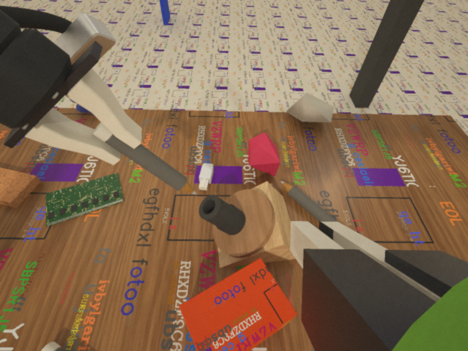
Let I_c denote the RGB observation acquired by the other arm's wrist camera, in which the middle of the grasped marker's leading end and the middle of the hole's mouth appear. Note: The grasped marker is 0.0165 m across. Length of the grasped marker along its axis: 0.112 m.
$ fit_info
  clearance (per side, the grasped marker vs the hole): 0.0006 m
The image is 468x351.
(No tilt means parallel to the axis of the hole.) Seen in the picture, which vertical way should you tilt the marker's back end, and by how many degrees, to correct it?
Down, 2.5°
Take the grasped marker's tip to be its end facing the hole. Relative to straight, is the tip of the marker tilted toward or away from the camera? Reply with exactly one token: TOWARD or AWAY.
TOWARD
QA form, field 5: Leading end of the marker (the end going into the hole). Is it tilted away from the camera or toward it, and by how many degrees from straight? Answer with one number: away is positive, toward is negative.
-8.8°
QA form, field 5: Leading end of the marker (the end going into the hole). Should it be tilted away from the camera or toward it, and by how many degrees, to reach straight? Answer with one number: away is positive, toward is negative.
8.8°
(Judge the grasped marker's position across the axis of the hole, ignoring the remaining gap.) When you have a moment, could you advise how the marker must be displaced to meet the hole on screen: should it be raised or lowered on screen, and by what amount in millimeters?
Lowered, 4 mm
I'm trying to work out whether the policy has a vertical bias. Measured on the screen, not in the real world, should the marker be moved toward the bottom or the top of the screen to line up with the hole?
Bottom
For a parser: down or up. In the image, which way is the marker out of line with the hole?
up
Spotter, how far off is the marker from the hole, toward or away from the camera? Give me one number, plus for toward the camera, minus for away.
-6 mm
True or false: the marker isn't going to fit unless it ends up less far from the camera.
True
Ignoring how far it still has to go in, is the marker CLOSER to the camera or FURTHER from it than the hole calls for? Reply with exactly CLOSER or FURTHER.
FURTHER
